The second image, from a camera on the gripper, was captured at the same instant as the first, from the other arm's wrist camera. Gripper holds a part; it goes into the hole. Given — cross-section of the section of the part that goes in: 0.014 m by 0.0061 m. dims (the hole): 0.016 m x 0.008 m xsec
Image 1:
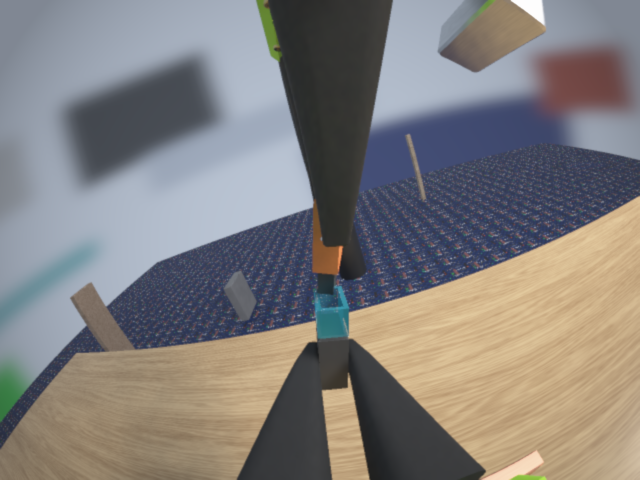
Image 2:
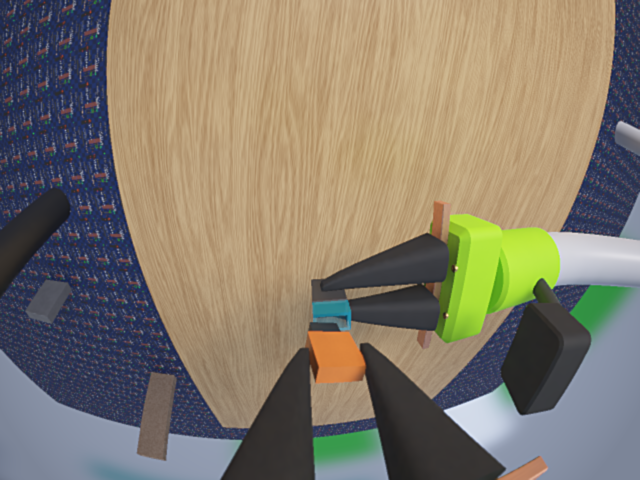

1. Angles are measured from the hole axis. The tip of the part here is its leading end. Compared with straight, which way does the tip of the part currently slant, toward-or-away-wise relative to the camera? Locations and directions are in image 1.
Away from the camera

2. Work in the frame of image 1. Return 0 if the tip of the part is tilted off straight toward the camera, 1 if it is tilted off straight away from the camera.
1

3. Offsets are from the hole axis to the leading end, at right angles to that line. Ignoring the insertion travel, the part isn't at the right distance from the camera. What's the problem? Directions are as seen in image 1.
It's too far from the camera.

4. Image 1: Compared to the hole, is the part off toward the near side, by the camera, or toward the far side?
Toward the far side, 5 mm.

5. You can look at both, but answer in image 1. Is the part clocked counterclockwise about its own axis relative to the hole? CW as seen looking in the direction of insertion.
no

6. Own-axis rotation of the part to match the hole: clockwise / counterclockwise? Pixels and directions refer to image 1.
counterclockwise

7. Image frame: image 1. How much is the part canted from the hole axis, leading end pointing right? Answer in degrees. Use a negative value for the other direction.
-4

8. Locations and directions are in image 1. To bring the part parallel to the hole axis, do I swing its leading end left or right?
right

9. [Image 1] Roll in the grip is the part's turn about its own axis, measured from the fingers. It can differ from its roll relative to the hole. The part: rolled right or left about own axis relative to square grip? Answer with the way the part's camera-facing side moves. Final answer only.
left
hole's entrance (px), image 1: [329, 297]
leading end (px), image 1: [327, 284]
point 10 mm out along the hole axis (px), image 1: [329, 273]
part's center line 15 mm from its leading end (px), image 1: [328, 250]
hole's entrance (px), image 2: [332, 322]
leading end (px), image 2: [322, 327]
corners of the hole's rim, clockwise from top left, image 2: [316, 317], [347, 315], [347, 327], [317, 329]
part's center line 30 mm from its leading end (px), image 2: [337, 365]
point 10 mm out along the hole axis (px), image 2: [334, 334]
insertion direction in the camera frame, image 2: [-0.05, -0.31, 0.95]
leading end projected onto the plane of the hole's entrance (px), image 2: [321, 323]
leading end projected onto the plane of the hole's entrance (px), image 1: [327, 291]

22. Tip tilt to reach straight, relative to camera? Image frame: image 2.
2° toward the camera.

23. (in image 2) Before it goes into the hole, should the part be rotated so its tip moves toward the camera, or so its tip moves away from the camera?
It should be rotated so its tip moves toward the camera.
